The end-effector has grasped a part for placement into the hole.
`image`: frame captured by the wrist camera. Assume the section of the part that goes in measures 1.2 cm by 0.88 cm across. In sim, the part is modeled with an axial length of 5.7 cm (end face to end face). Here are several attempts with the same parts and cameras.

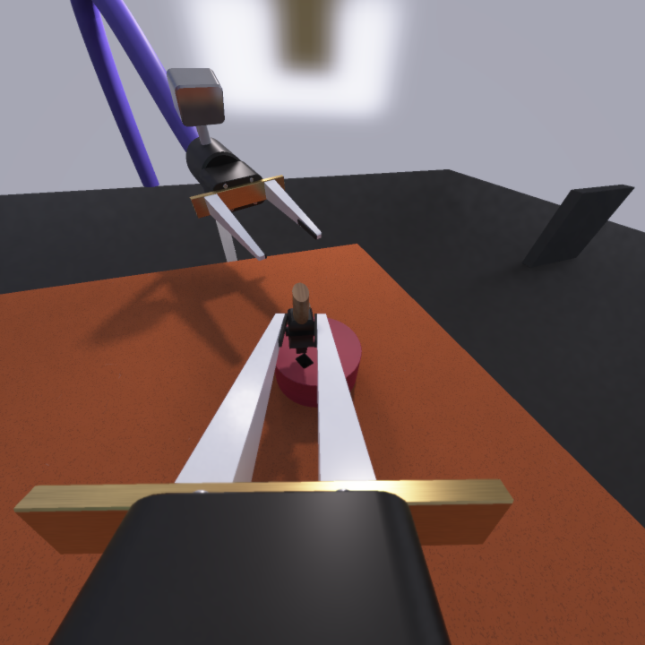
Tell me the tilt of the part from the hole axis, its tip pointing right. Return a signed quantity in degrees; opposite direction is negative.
-2
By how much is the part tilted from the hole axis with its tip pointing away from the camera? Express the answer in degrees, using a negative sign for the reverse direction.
-2
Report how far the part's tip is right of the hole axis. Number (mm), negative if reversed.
-2
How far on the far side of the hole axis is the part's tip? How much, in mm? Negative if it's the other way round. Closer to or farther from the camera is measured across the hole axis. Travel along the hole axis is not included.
4
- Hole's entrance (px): (304, 360)

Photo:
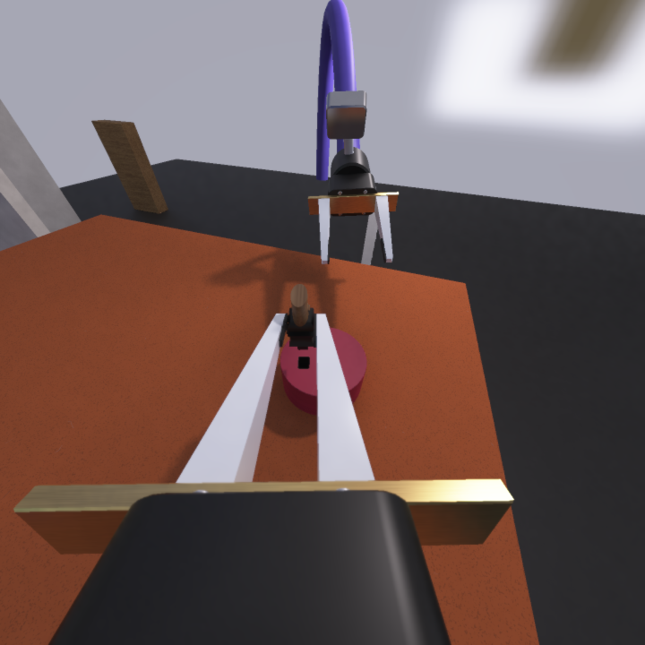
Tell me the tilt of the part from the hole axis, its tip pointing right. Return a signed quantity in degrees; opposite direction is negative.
2
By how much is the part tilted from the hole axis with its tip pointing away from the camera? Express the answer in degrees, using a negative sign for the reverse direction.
5
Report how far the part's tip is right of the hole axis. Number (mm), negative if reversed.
0
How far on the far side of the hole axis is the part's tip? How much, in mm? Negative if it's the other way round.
0
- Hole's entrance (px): (303, 362)

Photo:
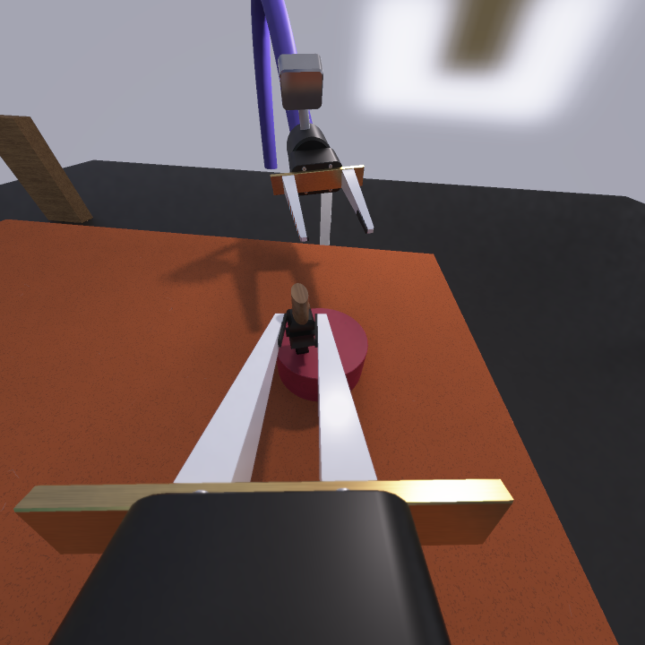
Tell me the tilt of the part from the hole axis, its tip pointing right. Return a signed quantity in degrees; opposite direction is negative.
0
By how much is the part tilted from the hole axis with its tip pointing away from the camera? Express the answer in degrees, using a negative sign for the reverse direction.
0
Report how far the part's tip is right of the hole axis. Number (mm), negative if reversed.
0
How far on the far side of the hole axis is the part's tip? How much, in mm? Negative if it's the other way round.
0
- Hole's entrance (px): (301, 347)

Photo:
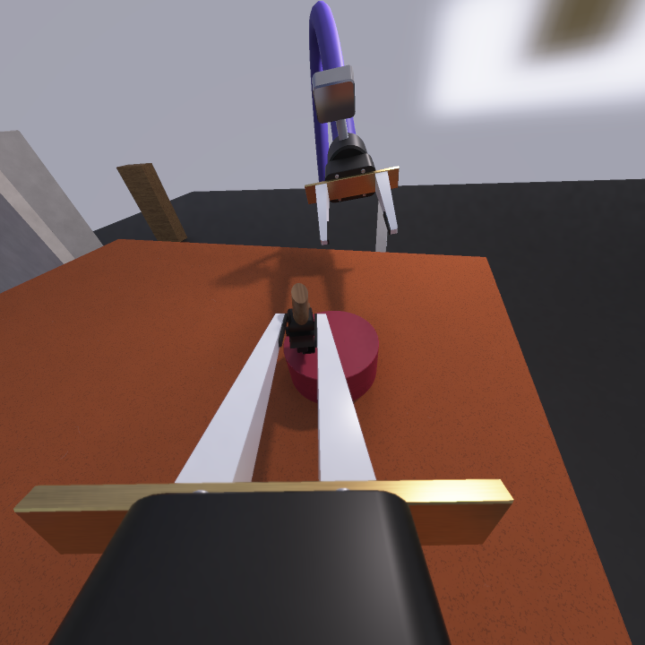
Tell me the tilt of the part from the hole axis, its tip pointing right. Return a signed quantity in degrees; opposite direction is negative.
-7
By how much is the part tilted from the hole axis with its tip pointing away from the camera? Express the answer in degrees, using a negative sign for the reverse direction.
4
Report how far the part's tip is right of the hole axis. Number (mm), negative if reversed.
-6
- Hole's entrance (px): (308, 347)

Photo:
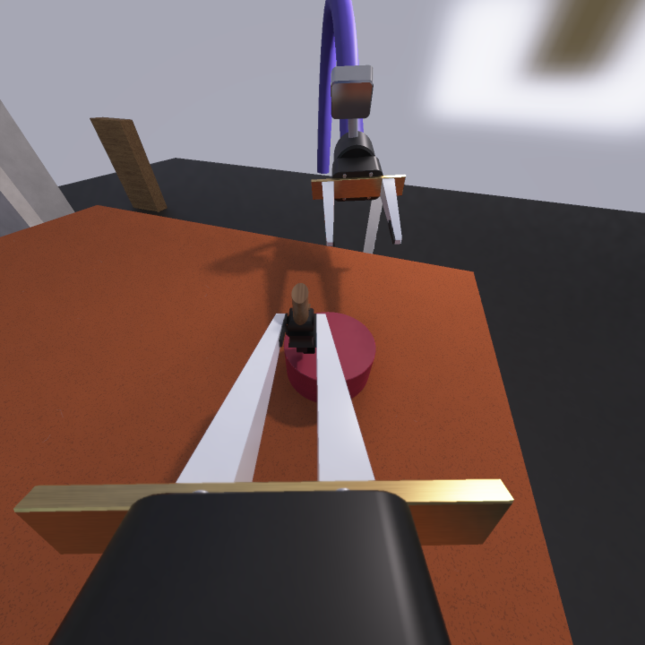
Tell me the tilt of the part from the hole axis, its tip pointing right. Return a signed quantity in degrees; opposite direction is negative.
0
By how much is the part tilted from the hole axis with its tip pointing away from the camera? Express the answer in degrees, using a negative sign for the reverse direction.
0
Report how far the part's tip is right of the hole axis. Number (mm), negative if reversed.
-6
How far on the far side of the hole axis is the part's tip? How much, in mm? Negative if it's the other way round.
-4
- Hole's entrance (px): (309, 347)

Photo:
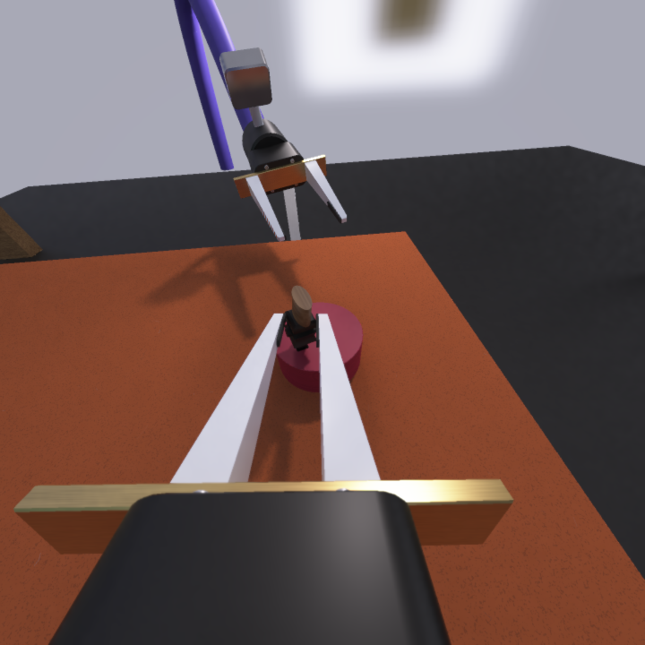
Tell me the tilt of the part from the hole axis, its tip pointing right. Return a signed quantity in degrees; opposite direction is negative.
-6
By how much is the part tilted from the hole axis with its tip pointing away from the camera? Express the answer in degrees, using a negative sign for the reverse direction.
9
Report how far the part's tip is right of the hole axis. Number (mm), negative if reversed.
0
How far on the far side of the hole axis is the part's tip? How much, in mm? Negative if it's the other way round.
0
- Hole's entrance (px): (300, 344)
